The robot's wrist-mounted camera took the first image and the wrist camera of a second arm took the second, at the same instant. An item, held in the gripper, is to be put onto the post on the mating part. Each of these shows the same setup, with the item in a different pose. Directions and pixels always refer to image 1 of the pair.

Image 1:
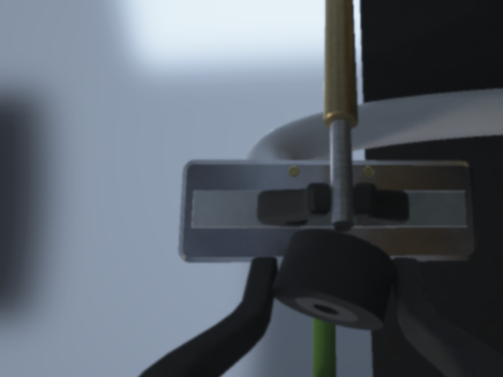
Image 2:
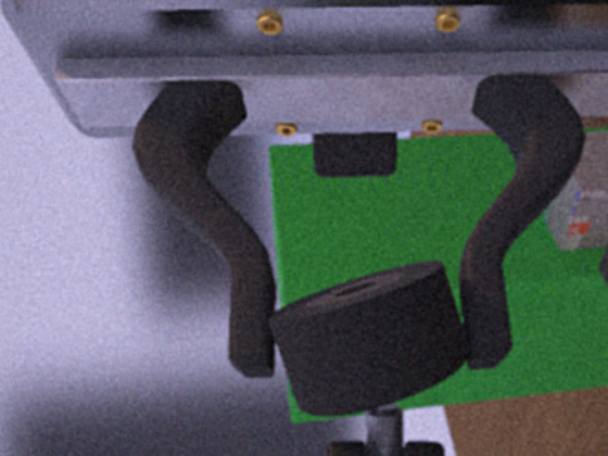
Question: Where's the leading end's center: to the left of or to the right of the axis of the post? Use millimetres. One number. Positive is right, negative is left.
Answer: -0.1

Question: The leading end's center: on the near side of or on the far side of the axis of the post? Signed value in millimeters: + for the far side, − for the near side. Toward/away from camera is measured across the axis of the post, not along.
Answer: 4.0

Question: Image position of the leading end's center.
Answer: x=342, y=252

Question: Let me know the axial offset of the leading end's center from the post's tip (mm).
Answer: 6.0 mm

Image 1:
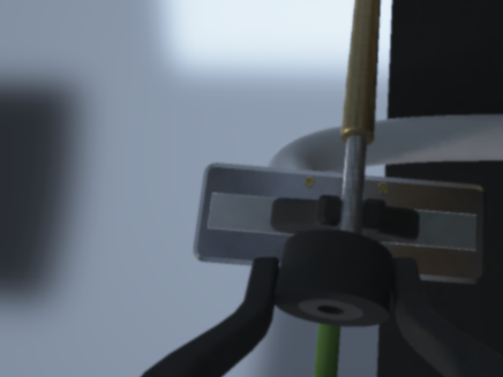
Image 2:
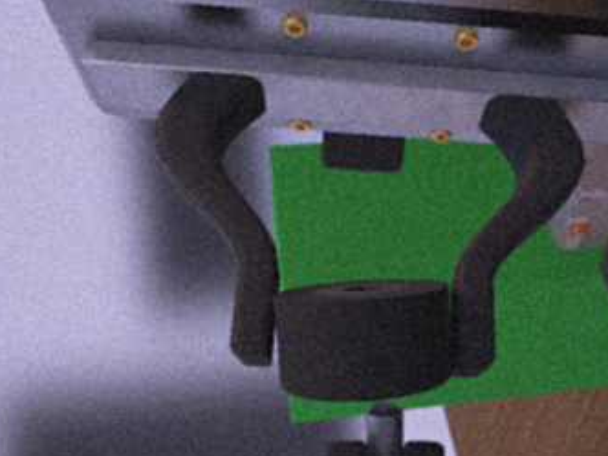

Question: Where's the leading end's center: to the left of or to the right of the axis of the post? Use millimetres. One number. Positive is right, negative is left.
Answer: -3.1

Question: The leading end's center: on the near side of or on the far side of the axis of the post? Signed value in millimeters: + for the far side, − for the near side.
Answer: -2.0

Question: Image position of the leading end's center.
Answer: x=338, y=251

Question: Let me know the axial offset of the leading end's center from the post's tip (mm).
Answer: 4.6 mm

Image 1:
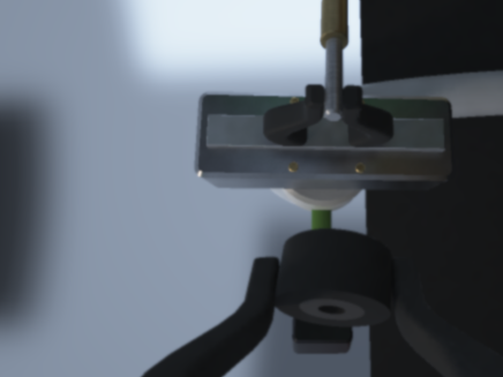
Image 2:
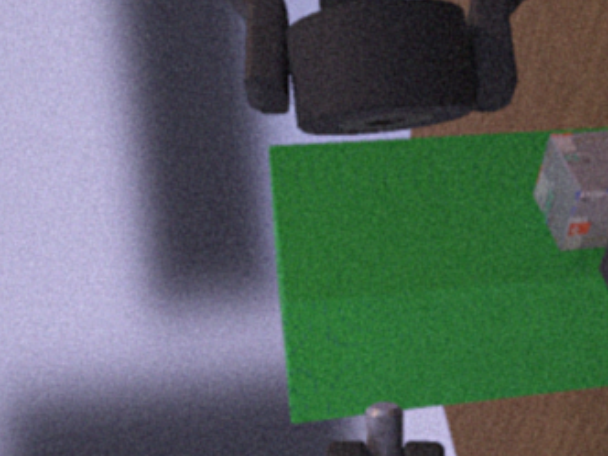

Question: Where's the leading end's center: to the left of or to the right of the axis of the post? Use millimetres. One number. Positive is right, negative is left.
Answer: 1.5

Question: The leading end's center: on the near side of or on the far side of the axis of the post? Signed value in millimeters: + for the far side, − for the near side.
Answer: -1.8

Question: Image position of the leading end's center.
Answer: x=337, y=251

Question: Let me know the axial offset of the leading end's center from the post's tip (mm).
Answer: 52.9 mm

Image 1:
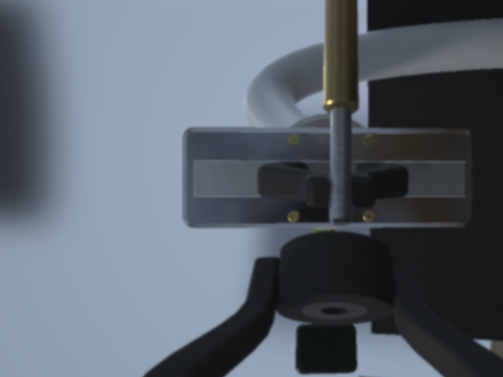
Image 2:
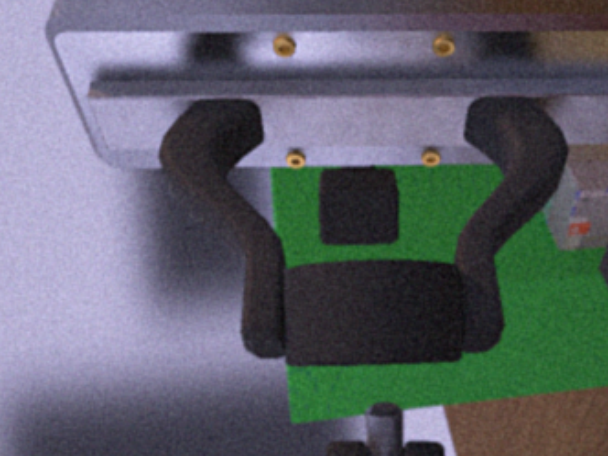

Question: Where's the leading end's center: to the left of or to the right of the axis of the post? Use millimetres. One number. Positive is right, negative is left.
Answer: -1.8

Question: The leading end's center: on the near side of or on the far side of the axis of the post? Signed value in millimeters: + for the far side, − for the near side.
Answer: 0.9

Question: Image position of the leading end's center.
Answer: x=334, y=251

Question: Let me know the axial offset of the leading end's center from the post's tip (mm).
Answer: 8.3 mm

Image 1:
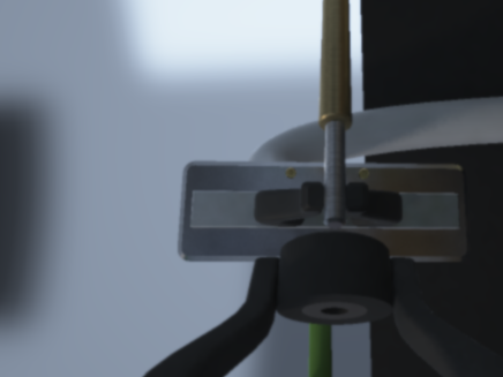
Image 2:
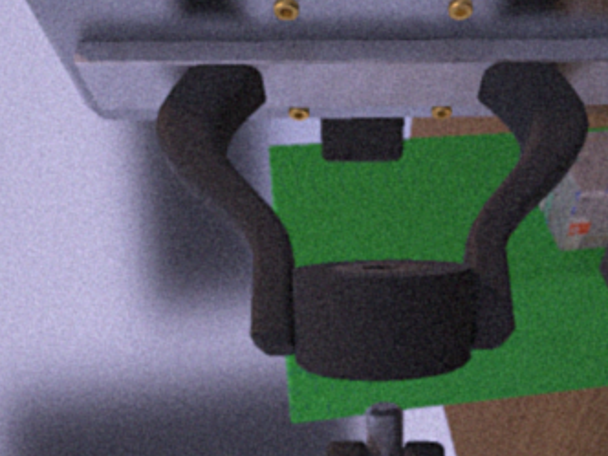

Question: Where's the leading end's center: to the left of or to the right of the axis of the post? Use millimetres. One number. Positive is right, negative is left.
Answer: 0.0

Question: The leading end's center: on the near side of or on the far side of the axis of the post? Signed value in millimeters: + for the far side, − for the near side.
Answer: 0.0

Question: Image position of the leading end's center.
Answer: x=334, y=251

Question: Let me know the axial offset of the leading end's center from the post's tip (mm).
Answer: 8.8 mm
